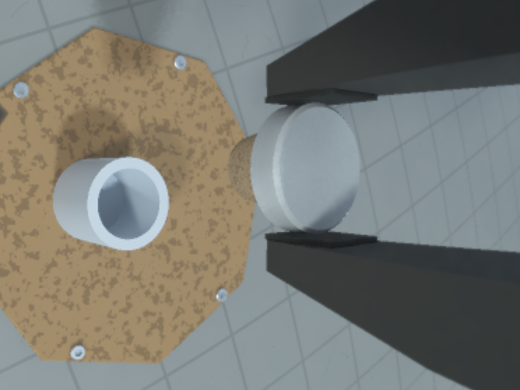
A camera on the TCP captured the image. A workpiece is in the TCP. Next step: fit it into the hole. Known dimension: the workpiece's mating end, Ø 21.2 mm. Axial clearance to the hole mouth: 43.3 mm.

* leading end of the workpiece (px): (252, 168)
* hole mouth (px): (129, 204)
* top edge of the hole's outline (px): (131, 168)
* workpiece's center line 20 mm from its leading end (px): (307, 168)
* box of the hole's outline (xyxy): [97, 168, 159, 239]
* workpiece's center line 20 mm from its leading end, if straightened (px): (307, 168)
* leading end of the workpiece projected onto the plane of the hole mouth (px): (162, 168)

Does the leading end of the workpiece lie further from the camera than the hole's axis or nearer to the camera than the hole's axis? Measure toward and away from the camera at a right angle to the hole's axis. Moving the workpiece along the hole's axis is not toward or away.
further

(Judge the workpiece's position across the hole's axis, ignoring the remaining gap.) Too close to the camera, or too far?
Too far.
